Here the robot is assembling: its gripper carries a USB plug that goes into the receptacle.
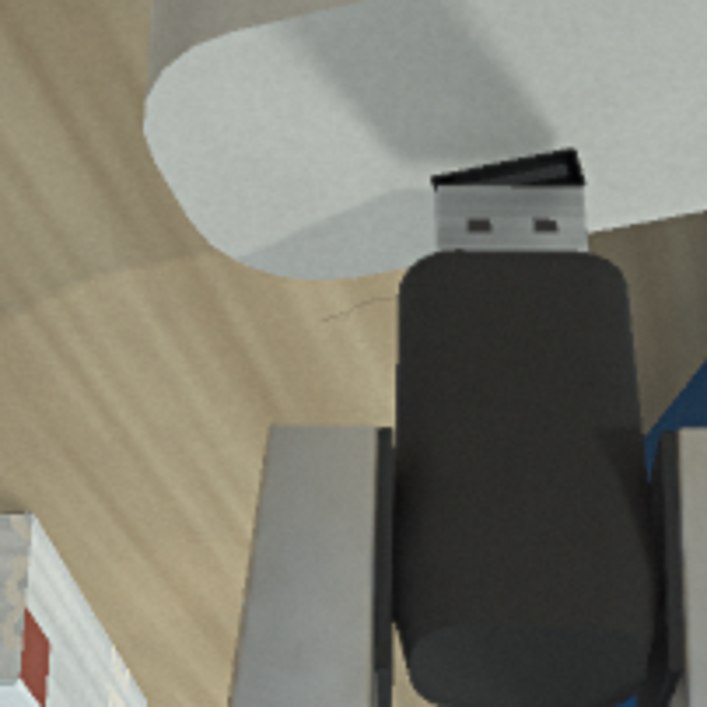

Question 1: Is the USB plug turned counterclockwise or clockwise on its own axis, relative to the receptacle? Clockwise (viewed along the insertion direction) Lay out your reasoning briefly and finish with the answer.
Across its tip, its midline runs from (436, 207) to (581, 209)
Matched to the receptacle, that would run from (438, 226) to (580, 191)
So it's rolled about 17° clockwise
Final answer: Clockwise

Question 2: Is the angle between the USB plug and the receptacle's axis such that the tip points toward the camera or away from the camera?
Away

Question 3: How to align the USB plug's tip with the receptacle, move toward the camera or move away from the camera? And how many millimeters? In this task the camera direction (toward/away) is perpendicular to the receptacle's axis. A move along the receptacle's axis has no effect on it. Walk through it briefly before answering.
Tip at (509, 208), receptacle at (508, 181)
Gap along the axis ≈ 2.8 mm
Pushed straight in, it lands at (508, 181)
Its miss has a component of 0.5 px away from the camera
Scale that way ≈ 8.35 px/mm
Offset = 0.5 / 8.35 = 0.1 mm
Final answer: Toward, 0.1 mm

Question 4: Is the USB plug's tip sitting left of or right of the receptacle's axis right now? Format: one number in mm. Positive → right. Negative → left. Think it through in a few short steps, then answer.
Tip at (509, 208), receptacle at (508, 181)
Gap along the axis ≈ 2.8 mm
Pushed straight in, it lands at (508, 181)
Its miss has a component of 0.0 px right
Scale that way ≈ 12.1 px/mm
Offset = 0.0 / 12.1 = 0.0 mm
Final answer: 0.0

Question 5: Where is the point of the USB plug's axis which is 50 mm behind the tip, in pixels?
(527, 654)

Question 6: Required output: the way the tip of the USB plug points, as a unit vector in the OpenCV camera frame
[0.00, -0.79, 0.61]

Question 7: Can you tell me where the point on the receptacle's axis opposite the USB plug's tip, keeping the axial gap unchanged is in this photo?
(508, 208)

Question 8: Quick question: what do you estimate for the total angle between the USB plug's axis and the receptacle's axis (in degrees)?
16°
